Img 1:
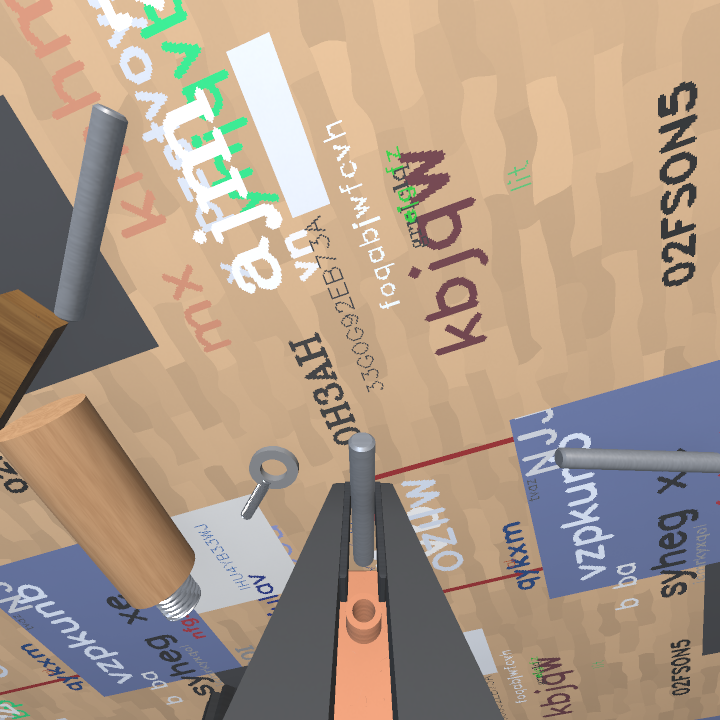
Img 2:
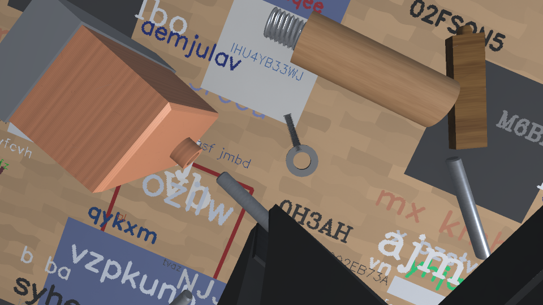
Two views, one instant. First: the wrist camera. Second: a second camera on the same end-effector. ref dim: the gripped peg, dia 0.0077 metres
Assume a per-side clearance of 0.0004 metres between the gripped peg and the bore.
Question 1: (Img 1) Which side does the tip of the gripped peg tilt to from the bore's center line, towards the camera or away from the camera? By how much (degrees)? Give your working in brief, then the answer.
If it were straight, the gripped peg would be seen about 38° from end-on
It's seen about 29° from end-on
Its rear end leans 38 - 29 = 9° towards the camera, so its tip points away from the camera
Answer: 9° away

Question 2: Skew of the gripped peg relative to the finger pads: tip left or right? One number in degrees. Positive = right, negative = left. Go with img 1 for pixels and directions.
0

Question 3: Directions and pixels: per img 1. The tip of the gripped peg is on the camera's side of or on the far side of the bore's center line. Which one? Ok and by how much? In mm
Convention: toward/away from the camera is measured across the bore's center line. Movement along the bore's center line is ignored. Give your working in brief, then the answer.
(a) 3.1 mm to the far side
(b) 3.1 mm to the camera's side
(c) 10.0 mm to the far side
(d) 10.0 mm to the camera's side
Img 1: tip at (363, 557), bore at (363, 610)
Img 2: tip at (220, 175), bore at (193, 158)
Let g be the gap along the axis, d the offset away from img 1's camera, and s the offset to the right in img 1
s ≈ 0.0 mm
In img 1 it looks 16.5 mm out along the axis: 0.53 g + 0.85 d = 16.5
In img 2 it looks 16.4 mm out along the axis: 0.99 g + 0.15 d + 0.05 s = 16.4
Solving: g = 15.0 mm, d = 10.0 mm
Answer: c

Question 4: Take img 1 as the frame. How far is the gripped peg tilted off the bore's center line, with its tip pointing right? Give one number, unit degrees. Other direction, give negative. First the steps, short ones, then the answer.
Tip at (363, 557)
50 mm back along its center line: (362, 467)
If it were straight, that would be at (363, 449)
The difference has a component of 0.9 px left
At about 3.2 px/mm, that's 0.9 / 3.2 = 0.3 mm
Its rear end leans asin(0.3 / 50) = 0° that way
Answer: 0
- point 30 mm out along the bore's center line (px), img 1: (363, 553)
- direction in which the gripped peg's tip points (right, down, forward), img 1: [0.01, 0.84, 0.55]
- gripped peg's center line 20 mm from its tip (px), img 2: (247, 202)
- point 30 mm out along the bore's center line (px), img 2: (238, 199)
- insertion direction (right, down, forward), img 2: [-0.74, -0.67, -0.03]
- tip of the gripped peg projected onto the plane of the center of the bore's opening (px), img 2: (199, 156)
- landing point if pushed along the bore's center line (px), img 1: (363, 584)
